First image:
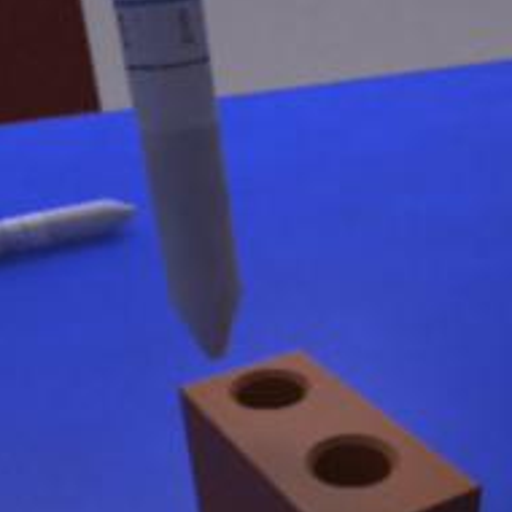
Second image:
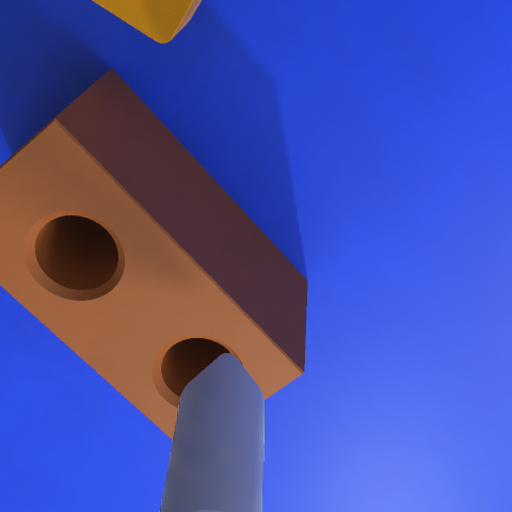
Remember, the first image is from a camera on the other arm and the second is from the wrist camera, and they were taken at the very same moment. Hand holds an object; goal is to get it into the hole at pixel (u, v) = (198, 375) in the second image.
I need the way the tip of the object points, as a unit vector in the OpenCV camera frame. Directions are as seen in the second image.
[-0.07, -0.46, 0.89]
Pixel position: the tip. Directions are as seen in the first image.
(215, 356)
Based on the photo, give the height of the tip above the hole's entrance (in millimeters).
18.4 mm
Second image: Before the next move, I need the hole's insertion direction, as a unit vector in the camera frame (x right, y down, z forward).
[-0.03, -0.42, 0.91]
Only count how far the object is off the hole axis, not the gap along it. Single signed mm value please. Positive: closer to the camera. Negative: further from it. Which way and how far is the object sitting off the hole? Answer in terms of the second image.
17.9
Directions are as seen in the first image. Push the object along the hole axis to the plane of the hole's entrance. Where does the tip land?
(222, 415)
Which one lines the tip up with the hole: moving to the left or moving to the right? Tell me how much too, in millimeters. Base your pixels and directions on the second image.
Left, 6.2 mm
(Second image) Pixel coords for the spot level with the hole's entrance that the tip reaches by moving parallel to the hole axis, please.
(235, 322)
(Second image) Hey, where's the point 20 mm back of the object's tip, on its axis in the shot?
(221, 414)
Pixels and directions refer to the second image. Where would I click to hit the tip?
(227, 361)
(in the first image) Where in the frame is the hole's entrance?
(269, 388)
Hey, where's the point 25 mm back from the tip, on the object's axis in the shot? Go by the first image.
(200, 263)
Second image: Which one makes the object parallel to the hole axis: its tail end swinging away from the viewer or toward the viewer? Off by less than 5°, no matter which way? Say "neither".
neither
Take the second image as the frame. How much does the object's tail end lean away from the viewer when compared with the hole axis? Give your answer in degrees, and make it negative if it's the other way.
1.8
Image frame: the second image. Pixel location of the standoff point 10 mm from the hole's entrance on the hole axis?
(193, 397)
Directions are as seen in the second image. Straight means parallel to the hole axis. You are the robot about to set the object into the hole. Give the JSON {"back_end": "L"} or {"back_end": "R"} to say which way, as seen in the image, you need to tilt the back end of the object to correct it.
{"back_end": "L"}
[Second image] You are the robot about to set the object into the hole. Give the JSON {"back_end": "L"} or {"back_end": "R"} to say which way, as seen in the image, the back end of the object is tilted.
{"back_end": "R"}
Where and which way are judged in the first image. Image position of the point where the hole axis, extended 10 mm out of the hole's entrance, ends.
(267, 357)
